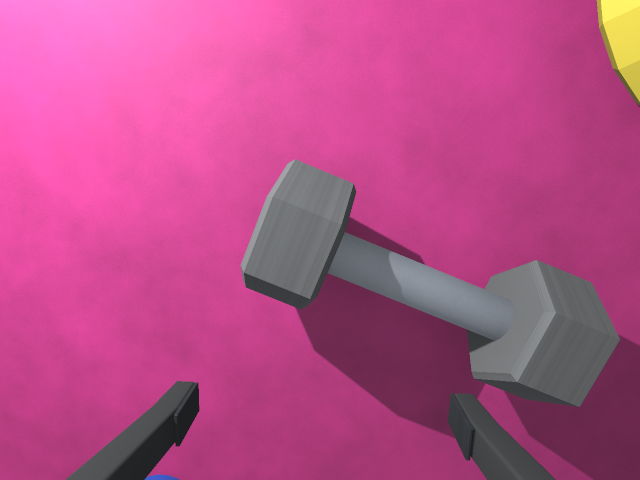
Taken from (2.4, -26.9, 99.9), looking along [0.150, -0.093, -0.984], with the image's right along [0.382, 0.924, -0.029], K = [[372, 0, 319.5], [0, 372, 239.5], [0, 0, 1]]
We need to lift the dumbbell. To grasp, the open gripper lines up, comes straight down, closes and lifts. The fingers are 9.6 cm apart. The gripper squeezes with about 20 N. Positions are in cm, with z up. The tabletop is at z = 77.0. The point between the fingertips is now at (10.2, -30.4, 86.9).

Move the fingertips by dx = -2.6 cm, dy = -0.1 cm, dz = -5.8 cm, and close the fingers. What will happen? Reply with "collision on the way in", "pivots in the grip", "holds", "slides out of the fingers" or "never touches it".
collision on the way in
